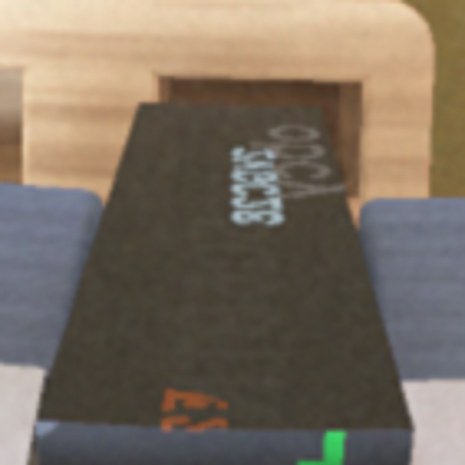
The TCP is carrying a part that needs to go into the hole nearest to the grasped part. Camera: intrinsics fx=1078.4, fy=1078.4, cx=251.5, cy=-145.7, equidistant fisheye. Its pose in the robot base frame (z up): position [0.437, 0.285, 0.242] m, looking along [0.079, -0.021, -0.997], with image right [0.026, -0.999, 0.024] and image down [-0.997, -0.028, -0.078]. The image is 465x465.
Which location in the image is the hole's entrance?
(259, 139)

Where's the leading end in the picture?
(228, 147)

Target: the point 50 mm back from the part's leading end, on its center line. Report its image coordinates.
(226, 310)

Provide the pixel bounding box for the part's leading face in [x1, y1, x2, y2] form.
[138, 101, 320, 190]

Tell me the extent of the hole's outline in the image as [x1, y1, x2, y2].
[156, 76, 364, 199]

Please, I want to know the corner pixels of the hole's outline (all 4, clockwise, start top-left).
(158, 76), (364, 81), (359, 199), (156, 195)

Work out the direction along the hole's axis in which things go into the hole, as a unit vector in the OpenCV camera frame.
[-0.02, 0.08, 1.00]

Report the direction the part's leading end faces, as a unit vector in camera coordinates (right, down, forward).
[-0.02, -0.04, 1.00]

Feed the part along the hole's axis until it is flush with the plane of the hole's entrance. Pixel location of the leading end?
(228, 130)

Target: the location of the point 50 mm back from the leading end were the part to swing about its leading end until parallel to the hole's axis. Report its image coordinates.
(230, 252)

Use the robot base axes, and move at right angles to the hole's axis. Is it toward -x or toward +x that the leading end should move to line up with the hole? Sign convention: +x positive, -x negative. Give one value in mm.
-1

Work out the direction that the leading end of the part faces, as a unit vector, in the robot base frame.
[0.12, 0.00, -0.99]

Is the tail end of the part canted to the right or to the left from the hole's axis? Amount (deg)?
0°

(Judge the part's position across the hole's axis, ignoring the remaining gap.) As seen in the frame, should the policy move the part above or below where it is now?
Below

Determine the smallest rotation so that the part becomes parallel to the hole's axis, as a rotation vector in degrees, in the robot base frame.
[0, 7, 0]

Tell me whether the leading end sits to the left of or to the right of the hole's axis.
left

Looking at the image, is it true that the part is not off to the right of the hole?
Yes

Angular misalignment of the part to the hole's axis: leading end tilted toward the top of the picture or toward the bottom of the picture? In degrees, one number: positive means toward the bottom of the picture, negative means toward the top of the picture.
-7

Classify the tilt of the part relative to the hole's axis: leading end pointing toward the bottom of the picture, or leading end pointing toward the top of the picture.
up

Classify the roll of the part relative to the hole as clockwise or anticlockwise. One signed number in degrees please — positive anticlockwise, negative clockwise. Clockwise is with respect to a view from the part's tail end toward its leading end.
0
